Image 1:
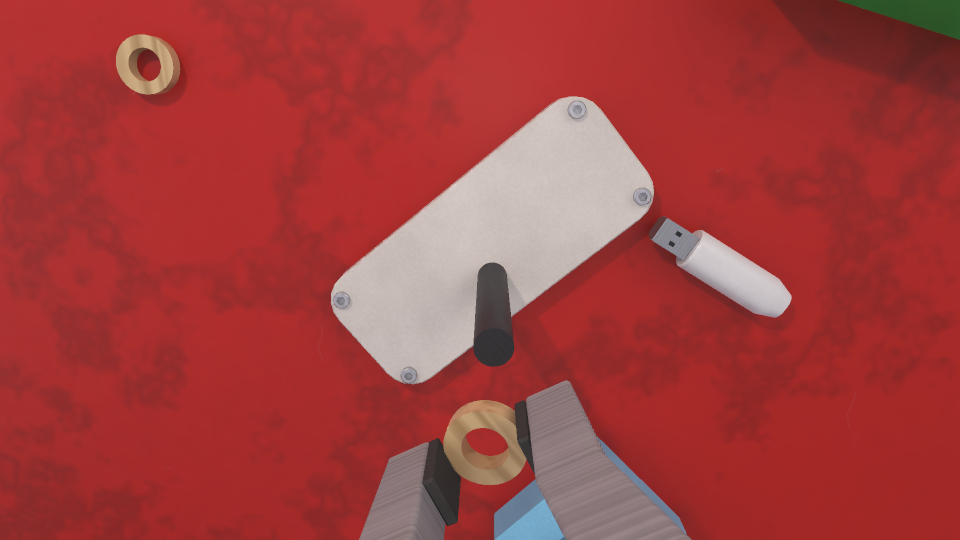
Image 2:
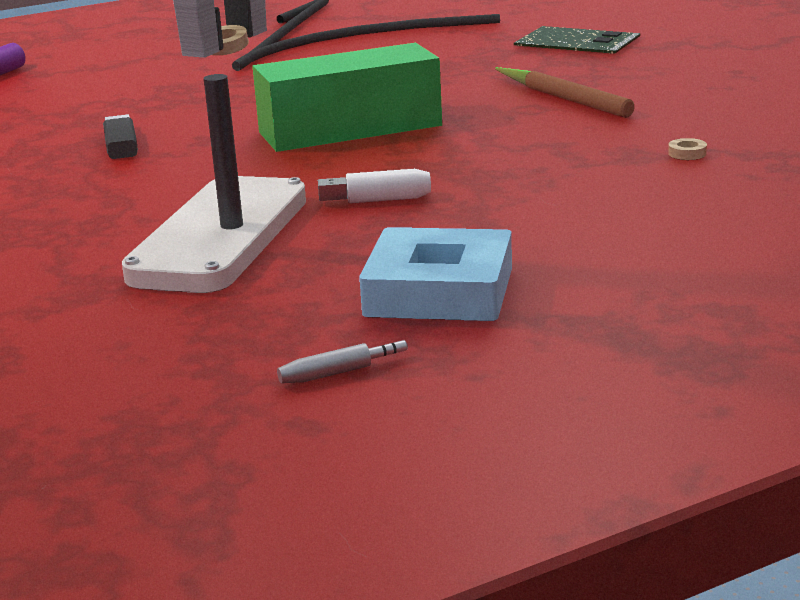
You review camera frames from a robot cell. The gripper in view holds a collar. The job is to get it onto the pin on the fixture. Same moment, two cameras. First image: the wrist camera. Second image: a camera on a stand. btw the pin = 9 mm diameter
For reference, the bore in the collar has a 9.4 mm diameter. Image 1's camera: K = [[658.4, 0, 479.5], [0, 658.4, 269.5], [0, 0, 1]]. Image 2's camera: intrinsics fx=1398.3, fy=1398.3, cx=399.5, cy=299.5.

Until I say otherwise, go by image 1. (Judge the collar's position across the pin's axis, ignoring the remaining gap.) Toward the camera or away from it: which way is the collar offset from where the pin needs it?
Away

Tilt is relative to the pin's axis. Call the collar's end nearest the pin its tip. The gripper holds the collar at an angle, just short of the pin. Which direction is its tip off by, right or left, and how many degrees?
Right, 8.6 degrees

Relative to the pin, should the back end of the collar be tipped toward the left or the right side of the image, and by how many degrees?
Toward the right side, 8.6 degrees

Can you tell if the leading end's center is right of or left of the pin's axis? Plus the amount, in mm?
1.3 mm left

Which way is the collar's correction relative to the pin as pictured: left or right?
Right

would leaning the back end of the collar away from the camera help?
no

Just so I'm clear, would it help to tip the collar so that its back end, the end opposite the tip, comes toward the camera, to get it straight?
Yes
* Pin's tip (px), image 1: (493, 347)
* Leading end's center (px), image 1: (488, 435)
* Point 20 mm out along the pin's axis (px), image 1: (494, 386)
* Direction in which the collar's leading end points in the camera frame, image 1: [0.16, -0.31, 0.94]
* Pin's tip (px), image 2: (215, 77)
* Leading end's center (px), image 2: (226, 46)
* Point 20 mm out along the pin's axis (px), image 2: (209, 24)
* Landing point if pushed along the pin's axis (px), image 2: (230, 84)
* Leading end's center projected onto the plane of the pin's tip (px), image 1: (488, 404)
